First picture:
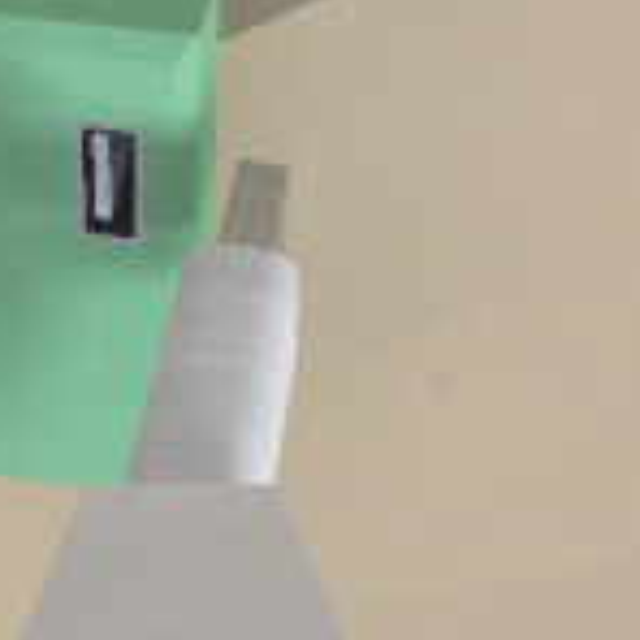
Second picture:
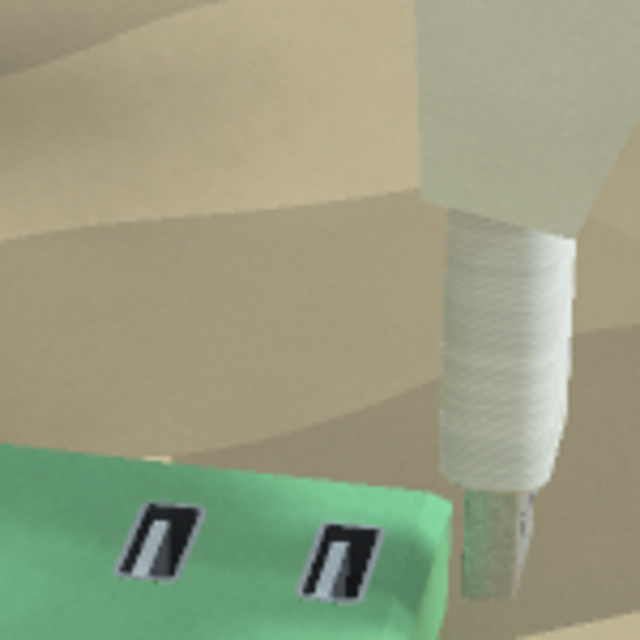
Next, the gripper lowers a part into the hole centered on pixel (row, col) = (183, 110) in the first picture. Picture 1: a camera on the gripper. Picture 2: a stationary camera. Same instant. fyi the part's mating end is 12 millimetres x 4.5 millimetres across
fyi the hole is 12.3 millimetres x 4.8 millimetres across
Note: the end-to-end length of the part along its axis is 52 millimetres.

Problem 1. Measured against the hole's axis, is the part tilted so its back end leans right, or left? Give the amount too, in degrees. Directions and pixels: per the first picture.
0°

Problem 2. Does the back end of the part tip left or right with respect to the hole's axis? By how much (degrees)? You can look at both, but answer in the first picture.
0°

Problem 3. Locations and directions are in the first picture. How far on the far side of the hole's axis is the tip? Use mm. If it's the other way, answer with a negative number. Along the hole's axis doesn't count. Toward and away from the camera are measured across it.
-2.7
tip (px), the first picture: (262, 212)
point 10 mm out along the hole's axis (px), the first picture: (85, 259)
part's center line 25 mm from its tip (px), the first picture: (212, 434)
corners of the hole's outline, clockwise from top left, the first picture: (81, 126), (136, 132), (137, 239), (85, 232)
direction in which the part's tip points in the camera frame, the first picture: [0.19, -0.60, 0.78]
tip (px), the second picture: (497, 564)
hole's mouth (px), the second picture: (341, 562)
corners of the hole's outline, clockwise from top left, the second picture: (326, 524), (380, 530), (356, 601), (301, 595)
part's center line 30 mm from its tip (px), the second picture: (510, 258)
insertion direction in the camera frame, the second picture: [-0.02, 0.79, 0.61]
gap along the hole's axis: 1.6 mm
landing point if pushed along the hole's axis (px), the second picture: (496, 579)
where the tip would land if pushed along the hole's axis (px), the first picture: (264, 201)
